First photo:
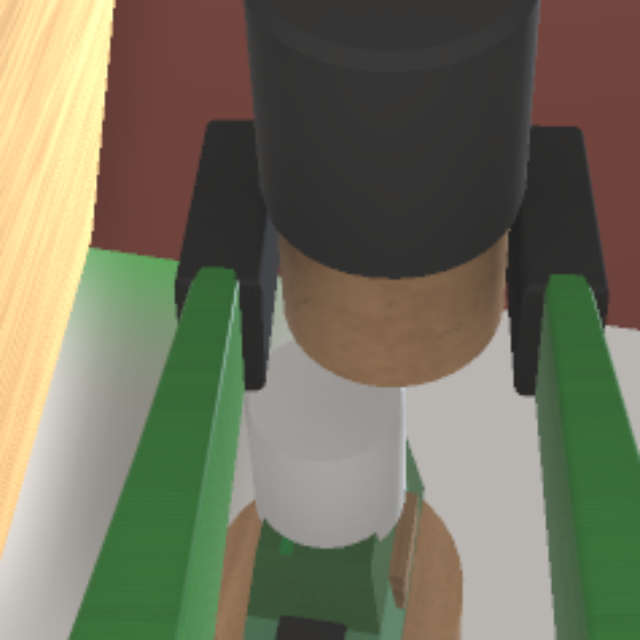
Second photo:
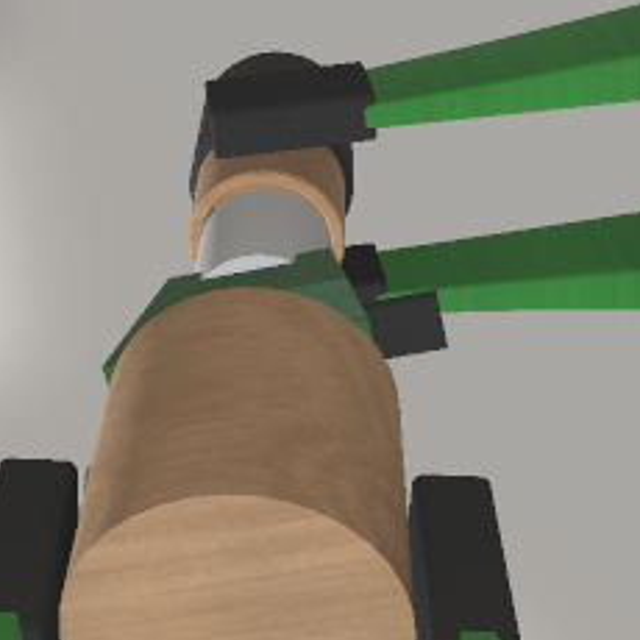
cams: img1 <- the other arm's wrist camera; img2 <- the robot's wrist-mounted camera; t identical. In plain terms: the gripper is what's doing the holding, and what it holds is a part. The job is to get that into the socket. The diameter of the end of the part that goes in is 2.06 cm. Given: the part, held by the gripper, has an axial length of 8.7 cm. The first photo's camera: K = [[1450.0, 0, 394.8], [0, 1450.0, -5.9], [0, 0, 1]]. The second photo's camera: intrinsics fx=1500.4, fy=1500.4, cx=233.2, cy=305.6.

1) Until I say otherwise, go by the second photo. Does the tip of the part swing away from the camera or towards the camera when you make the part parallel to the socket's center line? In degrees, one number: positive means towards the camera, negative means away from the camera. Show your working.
If it were straight, the part would be seen about 28° from end-on
It's seen about 28° from end-on
Its rear end leans 28 - 28 = 0°
Answer: 0
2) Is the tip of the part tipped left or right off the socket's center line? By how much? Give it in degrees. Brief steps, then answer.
Tip at (266, 246)
50 mm back along its center line: (251, 433)
If it were straight, that would be at (250, 433)
The difference has a component of 1.6 px right
At about 7.91 px/mm, that's 1.6 / 7.91 = 0.2 mm
Its rear end leans asin(0.2 / 50) = 0° that way
Answer: 0°
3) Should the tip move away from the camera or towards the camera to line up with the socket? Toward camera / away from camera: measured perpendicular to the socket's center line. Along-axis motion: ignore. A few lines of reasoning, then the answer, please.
The second photo: tip at (266, 246), socket at (266, 242)
The first photo: tip at (324, 394), socket at (393, 296)
Let g be the gap along the axis, d the offset away from the second photo's camera, and s the offset to the right in the second photo
s ≈ 0.0 mm
In the second photo it looks 0.5 mm out along the axis: 0.47 g + 0.88 d = 0.5
In the first photo it looks 12.2 mm out along the axis: 0.63 g - 0.12 d + 0.77 s = 12.2
Solving: g = 17.7 mm, d = -8.9 mm
Answer: Away
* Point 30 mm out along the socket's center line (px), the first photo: (394, 441)
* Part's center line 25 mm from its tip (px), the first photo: (331, 504)
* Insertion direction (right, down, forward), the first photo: [0.00, -0.78, -0.63]
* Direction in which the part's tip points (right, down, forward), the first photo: [0.00, -0.78, -0.63]
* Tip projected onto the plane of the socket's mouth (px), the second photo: (270, 195)
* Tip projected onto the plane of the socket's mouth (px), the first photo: (320, 306)
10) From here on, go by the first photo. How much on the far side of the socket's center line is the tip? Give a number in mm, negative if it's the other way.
-1.0
